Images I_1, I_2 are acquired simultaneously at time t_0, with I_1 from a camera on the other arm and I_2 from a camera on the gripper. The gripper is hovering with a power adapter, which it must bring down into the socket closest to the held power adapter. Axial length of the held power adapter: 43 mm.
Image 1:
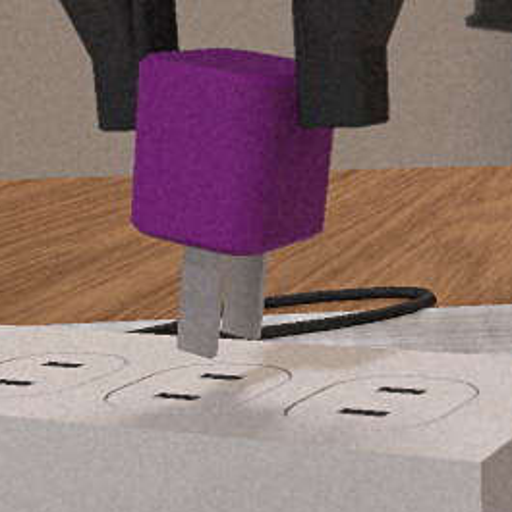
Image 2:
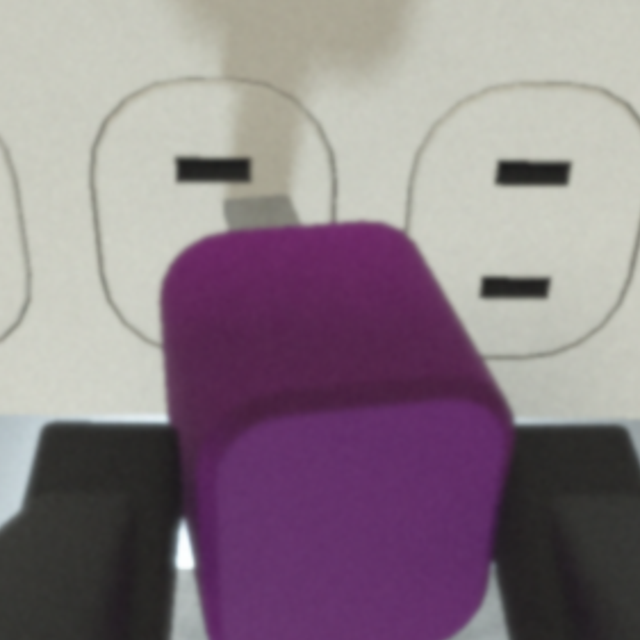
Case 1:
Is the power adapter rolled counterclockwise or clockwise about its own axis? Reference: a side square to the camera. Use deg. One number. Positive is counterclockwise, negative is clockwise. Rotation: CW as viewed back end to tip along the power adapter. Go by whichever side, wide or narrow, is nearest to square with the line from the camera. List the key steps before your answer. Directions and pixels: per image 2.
Across its tip, its midline runs from (223, 265) to (287, 260)
Square to the camera, that would run from (225, 274) to (285, 252)
So it's rolled about 17° clockwise
Answer: -17
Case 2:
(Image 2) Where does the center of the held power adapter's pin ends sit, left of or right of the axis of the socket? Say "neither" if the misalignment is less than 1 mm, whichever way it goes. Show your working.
Tip at (255, 263), socket at (215, 229)
Gap along the axis ≈ 6.9 mm
Pushed straight in, it lands at (256, 230)
Its miss has a component of 41.4 px right
Scale that way ≈ 9.77 px/mm
Offset = 41.4 / 9.77 = 4.2 mm
Answer: Right
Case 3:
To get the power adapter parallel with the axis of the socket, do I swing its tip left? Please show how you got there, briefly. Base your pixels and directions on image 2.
Tip at (255, 263)
30 mm back along its center line: (320, 443)
If it were straight, that would be at (251, 446)
The difference has a component of 69.2 px right
At about 12.57 px/mm, that's 69.2 / 12.57 = 5.5 mm
Its back end leans asin(5.5 / 30) = 11° that way, so its tip points left
Answer: No
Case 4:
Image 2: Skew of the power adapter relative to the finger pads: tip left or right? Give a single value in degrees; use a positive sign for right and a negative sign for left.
-11
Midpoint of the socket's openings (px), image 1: (199, 386)
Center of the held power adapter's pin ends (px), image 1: (219, 344)
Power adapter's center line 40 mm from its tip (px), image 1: (241, 79)
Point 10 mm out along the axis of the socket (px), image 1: (194, 323)
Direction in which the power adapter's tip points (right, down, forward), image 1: [-0.11, 0.92, 0.37]
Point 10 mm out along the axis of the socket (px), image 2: (211, 277)
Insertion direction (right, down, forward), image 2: [-0.01, -0.67, 0.74]
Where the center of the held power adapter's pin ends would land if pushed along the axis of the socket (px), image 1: (222, 388)
